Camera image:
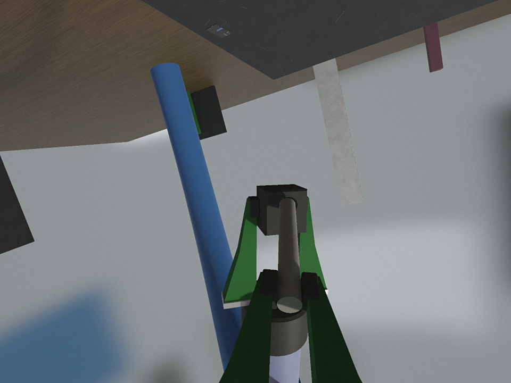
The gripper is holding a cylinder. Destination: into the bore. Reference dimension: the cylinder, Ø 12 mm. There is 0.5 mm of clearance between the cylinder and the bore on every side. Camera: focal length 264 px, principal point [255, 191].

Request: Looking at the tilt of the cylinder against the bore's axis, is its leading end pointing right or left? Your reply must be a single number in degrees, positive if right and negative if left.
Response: 17

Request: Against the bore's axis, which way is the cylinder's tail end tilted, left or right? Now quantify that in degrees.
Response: 17 degrees left

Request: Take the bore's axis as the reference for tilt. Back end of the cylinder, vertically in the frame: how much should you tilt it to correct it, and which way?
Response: 21°, up

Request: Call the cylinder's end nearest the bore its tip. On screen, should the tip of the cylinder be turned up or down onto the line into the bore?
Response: down

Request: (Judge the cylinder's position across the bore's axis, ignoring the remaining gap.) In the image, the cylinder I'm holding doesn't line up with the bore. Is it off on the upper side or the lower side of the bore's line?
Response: upper

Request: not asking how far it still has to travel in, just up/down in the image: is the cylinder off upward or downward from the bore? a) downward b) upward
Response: b
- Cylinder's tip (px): [287, 204]
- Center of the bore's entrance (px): [288, 205]
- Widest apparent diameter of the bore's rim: 17 px
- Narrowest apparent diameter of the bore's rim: 15 px
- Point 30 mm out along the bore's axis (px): [303, 215]
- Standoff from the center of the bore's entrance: 3.9 mm
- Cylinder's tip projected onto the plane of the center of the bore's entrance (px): [285, 203]
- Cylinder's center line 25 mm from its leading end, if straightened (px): [299, 212]
